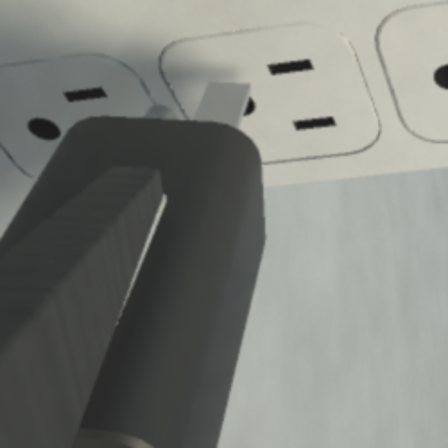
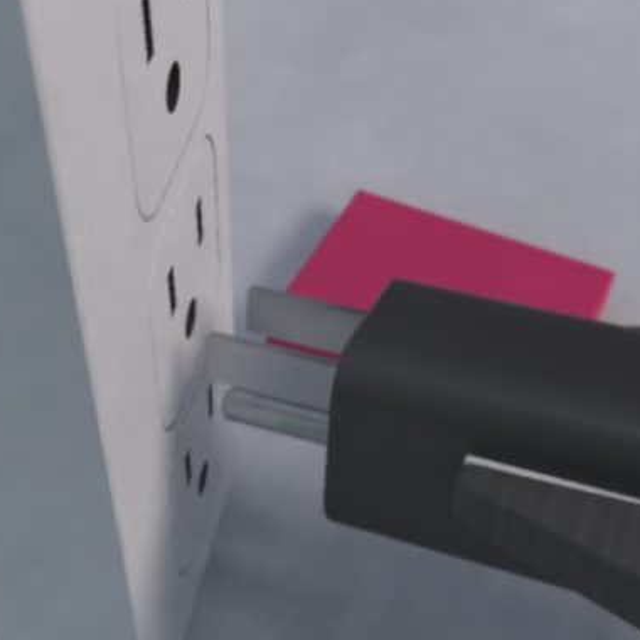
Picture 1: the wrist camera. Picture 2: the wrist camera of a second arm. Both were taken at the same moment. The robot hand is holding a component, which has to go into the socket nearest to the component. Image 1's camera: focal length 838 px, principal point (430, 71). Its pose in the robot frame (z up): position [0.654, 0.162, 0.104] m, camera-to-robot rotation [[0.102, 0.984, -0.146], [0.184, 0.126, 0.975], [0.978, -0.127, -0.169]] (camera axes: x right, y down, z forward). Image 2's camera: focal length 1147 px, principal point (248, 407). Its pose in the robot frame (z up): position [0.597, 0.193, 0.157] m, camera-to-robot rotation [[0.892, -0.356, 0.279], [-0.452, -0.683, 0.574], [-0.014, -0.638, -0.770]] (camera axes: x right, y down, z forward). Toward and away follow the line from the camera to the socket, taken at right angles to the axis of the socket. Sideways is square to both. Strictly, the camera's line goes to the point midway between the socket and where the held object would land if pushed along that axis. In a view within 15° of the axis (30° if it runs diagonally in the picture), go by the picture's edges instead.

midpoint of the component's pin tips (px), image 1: (200, 117)
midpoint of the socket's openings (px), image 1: (272, 100)
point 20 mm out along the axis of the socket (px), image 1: (247, 196)
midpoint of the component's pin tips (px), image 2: (227, 364)
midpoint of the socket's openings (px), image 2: (188, 286)
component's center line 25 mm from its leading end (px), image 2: (412, 410)
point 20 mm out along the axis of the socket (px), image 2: (344, 310)
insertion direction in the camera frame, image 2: [-0.97, -0.17, 0.16]
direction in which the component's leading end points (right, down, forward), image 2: [-0.92, -0.24, 0.32]
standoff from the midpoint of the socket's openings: 5.7 mm
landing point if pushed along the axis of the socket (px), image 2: (185, 357)
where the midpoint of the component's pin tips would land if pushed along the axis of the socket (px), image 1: (208, 92)
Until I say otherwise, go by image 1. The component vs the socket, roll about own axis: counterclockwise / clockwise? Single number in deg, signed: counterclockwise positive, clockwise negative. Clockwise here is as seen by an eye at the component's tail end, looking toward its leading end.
-15
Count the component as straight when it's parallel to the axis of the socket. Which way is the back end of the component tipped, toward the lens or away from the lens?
Toward the lens
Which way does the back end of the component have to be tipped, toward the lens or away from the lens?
Away from the lens
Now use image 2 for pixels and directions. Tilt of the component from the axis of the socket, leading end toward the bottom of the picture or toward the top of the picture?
up
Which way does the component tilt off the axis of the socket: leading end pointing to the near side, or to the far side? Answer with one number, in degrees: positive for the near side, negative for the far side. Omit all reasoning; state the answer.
-10
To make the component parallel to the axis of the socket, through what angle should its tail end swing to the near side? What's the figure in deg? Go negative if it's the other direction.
-10
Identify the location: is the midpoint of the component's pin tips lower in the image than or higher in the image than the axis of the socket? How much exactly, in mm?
lower, 9.0 mm
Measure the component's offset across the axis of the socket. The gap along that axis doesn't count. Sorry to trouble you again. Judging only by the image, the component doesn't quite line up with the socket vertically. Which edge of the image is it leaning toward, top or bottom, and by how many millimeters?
Bottom, 9.0 mm
